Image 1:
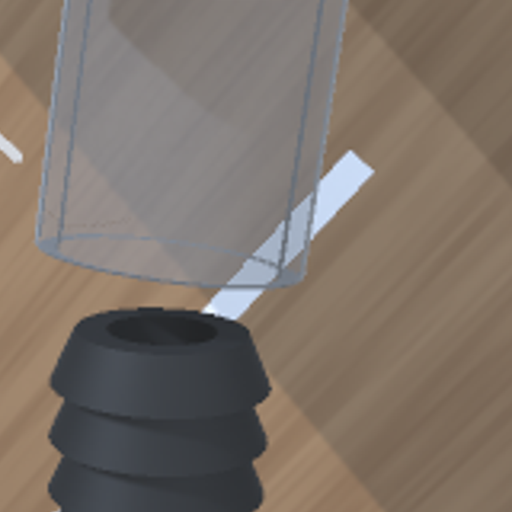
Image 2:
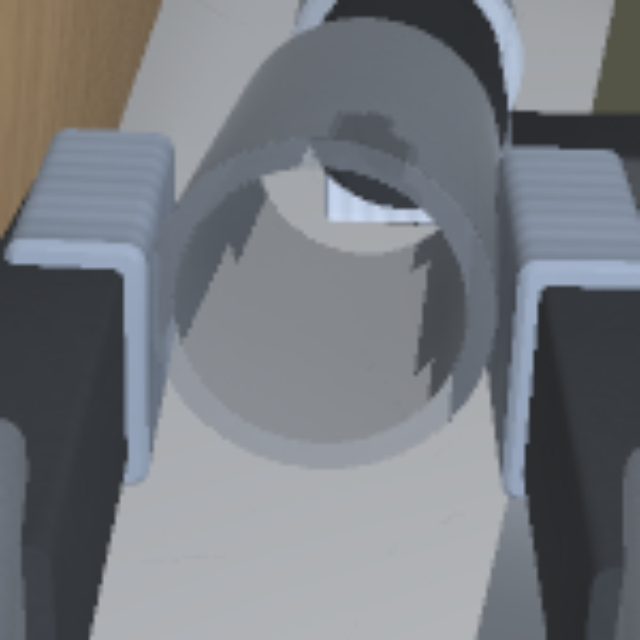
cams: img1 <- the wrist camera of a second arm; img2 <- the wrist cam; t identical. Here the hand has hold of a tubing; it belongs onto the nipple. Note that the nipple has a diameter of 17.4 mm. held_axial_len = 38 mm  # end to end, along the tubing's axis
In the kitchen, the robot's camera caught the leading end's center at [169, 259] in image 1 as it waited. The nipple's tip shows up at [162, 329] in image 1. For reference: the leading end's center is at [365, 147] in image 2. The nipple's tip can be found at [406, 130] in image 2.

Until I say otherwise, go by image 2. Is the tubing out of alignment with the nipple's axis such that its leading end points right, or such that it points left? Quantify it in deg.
3° right

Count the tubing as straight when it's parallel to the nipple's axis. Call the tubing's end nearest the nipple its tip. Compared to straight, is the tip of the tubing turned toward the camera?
No

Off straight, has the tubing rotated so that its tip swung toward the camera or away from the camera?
Away from the camera
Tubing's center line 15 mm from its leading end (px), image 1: [195, 70]
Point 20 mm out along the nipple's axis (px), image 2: [406, 224]
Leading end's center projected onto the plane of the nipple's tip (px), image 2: [366, 127]
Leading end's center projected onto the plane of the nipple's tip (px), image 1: [166, 319]
